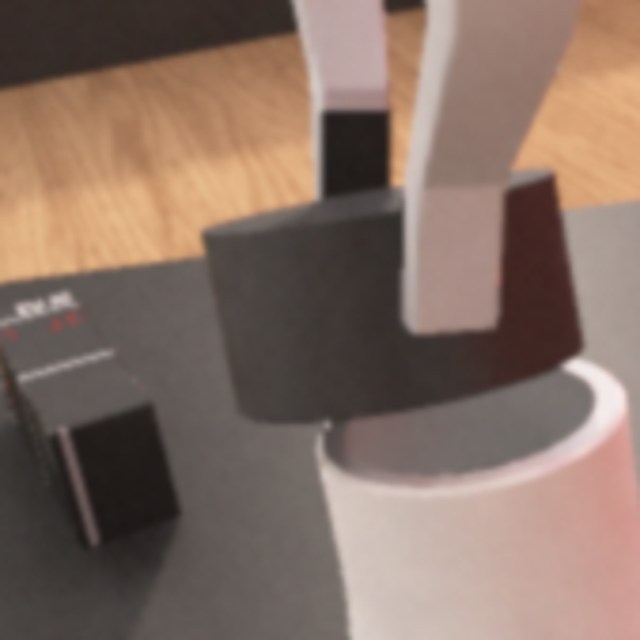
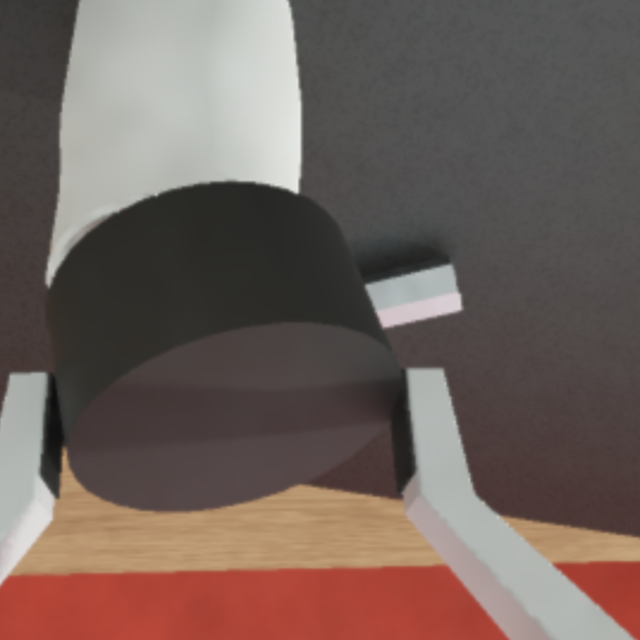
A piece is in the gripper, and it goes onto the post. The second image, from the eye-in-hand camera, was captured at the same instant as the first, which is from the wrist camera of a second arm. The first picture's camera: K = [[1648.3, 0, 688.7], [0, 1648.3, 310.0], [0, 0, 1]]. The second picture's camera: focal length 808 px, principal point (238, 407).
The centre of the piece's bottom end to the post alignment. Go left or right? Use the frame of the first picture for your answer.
Right
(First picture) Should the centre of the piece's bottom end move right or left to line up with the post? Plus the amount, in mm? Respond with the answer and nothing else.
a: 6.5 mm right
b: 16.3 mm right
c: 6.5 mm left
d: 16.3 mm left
a
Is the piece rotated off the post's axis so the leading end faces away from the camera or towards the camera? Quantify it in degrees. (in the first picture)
Towards, 13°
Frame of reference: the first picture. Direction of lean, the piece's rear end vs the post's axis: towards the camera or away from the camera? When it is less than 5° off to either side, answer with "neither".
Away
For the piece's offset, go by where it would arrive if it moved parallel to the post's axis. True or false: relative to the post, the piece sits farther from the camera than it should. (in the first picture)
True
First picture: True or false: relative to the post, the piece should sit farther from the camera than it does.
False
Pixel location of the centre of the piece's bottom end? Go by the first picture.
(414, 376)
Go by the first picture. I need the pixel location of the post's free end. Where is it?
(471, 414)
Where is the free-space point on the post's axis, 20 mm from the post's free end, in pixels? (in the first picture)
(446, 276)
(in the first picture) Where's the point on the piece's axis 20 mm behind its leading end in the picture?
(386, 229)
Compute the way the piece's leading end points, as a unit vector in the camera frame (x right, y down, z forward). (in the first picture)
[0.16, 0.97, 0.16]
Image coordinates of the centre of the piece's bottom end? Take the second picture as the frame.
(201, 299)
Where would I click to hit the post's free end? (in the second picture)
(176, 297)
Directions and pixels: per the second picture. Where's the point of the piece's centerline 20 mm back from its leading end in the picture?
(232, 408)
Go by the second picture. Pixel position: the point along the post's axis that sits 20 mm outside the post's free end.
(173, 398)
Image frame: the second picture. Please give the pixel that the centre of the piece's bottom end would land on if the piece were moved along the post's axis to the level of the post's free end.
(201, 271)
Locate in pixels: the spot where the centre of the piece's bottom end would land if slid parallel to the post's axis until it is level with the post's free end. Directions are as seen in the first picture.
(421, 414)
